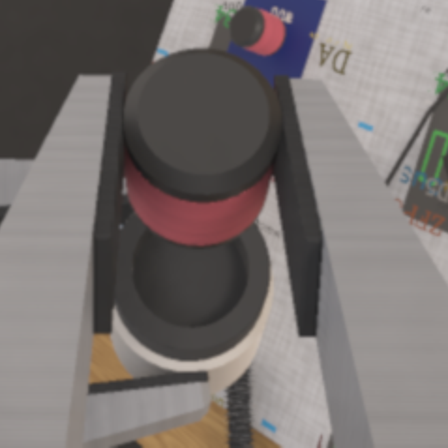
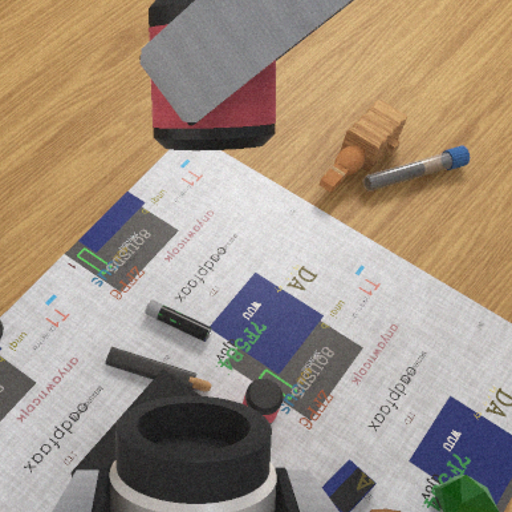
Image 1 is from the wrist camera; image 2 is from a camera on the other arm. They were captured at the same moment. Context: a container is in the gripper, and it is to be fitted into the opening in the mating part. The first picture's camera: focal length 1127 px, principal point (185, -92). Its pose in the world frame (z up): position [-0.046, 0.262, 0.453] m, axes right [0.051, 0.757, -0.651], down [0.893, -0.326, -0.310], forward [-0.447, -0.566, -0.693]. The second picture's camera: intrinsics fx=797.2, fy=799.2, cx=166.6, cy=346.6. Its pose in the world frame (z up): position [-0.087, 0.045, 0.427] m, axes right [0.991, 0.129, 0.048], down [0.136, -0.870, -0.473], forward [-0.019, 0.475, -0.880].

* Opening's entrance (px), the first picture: (190, 266)
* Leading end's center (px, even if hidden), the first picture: (196, 183)
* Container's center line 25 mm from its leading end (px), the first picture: (203, 114)
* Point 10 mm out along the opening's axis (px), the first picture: (191, 251)
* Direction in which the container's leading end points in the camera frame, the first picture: [-0.03, 0.58, 0.81]
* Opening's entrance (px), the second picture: (193, 424)
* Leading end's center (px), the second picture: (214, 146)
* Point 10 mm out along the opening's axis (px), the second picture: (194, 380)
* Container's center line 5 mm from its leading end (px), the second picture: (213, 117)
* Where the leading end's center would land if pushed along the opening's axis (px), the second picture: (208, 426)
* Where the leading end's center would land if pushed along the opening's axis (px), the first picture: (187, 282)
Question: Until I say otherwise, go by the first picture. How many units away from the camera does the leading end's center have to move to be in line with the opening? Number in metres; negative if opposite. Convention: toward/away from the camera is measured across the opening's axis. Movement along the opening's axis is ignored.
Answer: 0.003
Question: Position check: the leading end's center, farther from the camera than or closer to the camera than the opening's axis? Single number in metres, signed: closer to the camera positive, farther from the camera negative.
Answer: 0.003
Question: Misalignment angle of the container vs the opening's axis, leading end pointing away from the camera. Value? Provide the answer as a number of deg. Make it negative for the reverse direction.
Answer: -2
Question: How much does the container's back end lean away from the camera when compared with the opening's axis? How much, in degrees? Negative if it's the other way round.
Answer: 2
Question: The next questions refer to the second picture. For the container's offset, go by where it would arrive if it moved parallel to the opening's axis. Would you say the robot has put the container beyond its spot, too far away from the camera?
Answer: No
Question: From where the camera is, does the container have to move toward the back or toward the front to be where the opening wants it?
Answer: back
